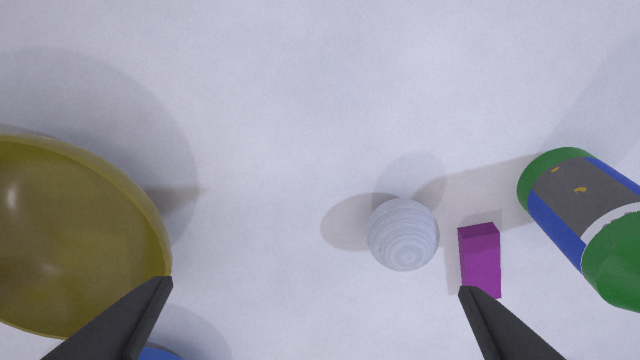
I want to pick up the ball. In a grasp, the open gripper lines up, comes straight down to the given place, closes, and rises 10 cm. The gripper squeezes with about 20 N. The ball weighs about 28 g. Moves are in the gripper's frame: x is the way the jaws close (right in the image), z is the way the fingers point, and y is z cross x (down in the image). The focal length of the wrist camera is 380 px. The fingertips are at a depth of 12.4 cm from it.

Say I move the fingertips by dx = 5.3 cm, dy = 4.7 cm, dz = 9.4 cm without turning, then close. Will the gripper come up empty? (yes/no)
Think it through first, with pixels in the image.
Open fingertips: (329, 233) and (483, 238)
Their height above the table: 2.7 cm
Way in: clear.
The fingers overlap it by 1.8 cm from their tips.
Width at the pads: 4.2 cm
Once gripped, the pads press on it about 10° from head-on.
Weight: about 28 g
Center of mass: (401, 234), 0.3 cm horizontally from the middle of where it's gripped
The pads can hold that.
Answer: no

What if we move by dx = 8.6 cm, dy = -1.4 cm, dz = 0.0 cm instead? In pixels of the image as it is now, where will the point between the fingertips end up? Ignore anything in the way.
(595, 259)

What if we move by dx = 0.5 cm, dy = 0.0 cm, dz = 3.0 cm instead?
(329, 232)

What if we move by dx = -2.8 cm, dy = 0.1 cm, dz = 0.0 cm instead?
(231, 284)

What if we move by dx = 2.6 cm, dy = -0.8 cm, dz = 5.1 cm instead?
(378, 190)
